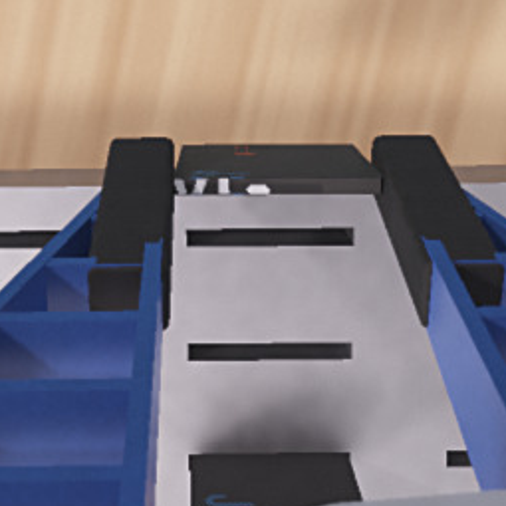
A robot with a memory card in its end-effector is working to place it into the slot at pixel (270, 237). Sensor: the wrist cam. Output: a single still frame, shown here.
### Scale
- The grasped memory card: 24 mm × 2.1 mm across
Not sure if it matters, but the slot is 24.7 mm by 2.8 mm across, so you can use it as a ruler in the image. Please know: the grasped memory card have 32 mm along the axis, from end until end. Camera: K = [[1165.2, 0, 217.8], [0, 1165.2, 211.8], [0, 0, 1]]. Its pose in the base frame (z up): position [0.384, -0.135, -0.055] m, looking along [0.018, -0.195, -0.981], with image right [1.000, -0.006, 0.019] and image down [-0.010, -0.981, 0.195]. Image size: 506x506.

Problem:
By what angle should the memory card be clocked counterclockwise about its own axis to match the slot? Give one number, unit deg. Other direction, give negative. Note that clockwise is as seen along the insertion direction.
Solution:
0
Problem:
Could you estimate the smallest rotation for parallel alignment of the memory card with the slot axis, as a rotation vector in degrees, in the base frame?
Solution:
[1, 1, 0]
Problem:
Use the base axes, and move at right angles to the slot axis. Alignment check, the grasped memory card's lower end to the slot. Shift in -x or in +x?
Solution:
+x
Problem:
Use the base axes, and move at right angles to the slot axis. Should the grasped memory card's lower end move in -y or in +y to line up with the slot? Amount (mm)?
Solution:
-y, 13.2 mm
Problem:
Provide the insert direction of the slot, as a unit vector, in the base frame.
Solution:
[0.00, 0.00, -1.00]
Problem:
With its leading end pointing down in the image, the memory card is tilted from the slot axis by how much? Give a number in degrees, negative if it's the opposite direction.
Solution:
1
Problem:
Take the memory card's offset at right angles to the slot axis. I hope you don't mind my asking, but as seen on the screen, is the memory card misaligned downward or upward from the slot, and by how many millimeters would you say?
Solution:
Upward, 13.2 mm
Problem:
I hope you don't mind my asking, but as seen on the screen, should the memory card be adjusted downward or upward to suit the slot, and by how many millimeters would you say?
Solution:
Downward, 13.2 mm
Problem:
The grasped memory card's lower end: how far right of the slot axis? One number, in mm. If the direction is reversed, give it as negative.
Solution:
-0.8
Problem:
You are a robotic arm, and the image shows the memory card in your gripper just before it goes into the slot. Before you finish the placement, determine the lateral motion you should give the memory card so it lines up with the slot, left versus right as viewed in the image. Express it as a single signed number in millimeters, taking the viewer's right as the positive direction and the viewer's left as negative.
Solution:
+0.8 mm
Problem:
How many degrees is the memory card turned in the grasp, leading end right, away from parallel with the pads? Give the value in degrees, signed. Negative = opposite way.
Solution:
1
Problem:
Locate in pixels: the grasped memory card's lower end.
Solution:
(267, 151)
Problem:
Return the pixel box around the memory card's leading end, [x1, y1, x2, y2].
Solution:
[182, 143, 352, 159]
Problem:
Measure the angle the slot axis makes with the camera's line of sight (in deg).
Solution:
13 degrees
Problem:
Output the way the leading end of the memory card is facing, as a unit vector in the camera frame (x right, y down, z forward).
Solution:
[0.00, -0.18, 0.98]
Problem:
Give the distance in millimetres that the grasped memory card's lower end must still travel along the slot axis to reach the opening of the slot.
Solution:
Unclear from nearly end-on: about 0 to 7 mm. A side view would settle it.
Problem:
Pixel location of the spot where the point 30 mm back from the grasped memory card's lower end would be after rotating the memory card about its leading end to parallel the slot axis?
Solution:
(282, 188)
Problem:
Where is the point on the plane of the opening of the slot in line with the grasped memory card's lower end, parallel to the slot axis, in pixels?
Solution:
(265, 147)
